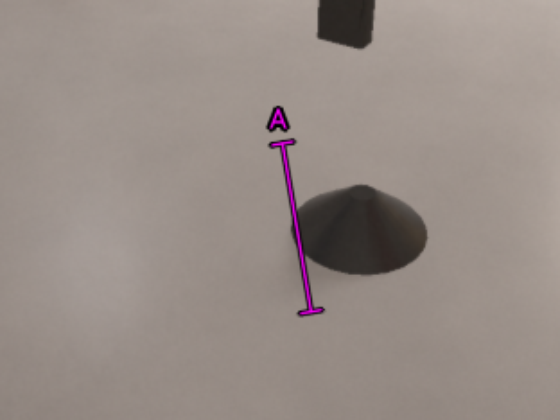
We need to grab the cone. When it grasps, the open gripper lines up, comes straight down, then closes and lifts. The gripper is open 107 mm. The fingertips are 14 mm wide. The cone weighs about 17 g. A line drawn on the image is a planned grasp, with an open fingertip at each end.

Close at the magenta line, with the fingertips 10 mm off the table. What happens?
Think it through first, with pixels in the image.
Open fingertips: (282, 143) and (311, 311)
Way in: clear.
Between the pads: nothing. They close 3 mm short of it.
Answer: The fingers miss it, and close on air.
